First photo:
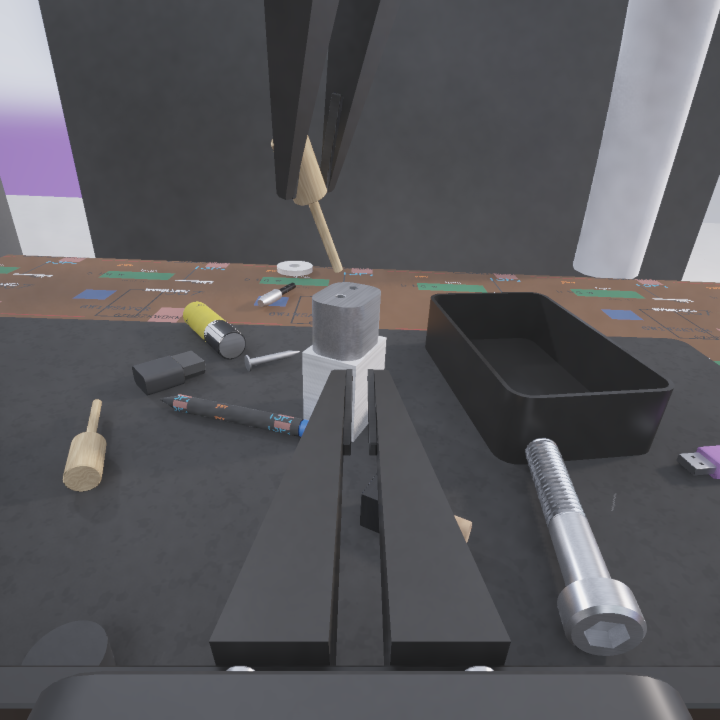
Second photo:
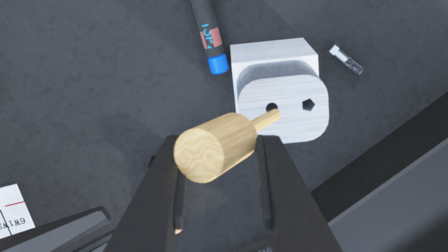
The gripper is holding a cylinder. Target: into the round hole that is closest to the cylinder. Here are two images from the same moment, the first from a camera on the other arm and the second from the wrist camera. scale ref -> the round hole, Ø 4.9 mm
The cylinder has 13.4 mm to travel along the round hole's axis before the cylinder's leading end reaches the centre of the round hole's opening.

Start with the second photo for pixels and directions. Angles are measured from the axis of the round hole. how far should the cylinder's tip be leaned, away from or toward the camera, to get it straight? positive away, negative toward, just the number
-14°
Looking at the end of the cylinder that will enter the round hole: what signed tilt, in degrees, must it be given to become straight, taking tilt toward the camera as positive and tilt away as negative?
14°
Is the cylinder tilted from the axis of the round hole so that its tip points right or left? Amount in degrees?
21 degrees right
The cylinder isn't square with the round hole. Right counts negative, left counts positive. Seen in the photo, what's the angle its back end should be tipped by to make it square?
-21°
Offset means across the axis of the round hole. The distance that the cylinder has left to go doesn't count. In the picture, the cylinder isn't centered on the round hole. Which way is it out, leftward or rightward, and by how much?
Rightward, 0.7 mm
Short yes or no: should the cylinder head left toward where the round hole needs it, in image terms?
Yes
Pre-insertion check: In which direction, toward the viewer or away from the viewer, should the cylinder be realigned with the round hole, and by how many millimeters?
Away from the viewer, 1.6 mm
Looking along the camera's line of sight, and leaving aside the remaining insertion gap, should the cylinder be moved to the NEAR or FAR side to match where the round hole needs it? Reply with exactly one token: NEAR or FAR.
FAR
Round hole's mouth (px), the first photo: [340, 296]
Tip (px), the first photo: [338, 269]
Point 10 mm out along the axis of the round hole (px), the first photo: [340, 277]
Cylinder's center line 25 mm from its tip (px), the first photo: [321, 225]
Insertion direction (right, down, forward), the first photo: [-0.04, 0.89, 0.46]
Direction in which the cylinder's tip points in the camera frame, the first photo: [0.27, 0.68, 0.68]
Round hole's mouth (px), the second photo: [271, 108]
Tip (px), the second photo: [275, 114]
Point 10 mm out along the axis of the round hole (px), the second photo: [274, 116]
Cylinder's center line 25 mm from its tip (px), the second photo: [252, 127]
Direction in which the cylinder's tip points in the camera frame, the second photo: [0.41, -0.19, 0.89]
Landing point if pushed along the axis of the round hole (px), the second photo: [272, 104]
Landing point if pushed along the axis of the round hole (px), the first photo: [337, 295]
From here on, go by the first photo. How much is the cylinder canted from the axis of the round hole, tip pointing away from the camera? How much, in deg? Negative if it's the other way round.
17
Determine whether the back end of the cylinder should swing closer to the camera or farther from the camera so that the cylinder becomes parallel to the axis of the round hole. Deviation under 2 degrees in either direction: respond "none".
Farther
